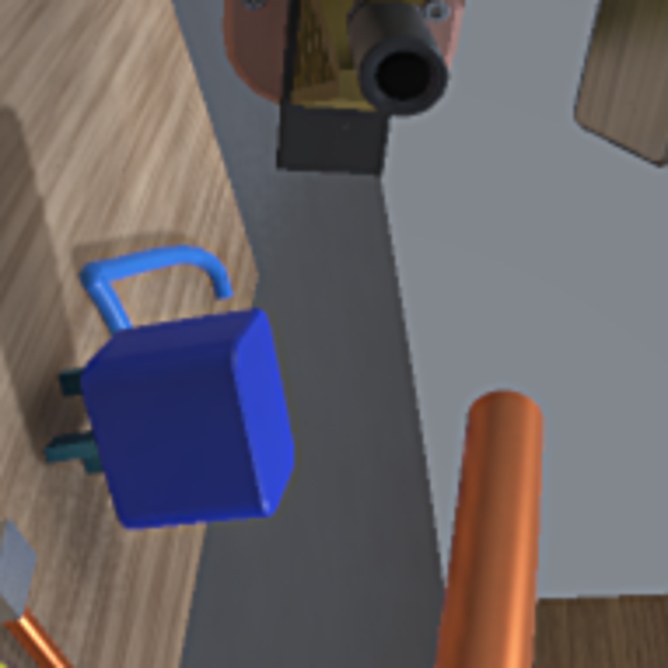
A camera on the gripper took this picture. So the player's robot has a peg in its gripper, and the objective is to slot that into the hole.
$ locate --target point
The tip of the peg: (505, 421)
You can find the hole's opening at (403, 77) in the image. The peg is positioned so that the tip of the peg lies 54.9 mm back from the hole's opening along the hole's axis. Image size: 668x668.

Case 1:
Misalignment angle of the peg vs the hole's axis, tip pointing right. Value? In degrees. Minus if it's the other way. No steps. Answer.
11
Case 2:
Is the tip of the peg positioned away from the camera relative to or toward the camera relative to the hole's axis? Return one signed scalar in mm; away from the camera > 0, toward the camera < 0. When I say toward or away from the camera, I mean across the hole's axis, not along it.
11.4
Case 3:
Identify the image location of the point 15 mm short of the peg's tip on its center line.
(494, 545)
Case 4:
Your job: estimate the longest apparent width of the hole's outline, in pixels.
57
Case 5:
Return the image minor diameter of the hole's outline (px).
50
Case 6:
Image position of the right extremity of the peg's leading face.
(543, 416)
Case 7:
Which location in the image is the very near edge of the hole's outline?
(395, 53)
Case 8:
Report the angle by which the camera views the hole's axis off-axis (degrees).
19
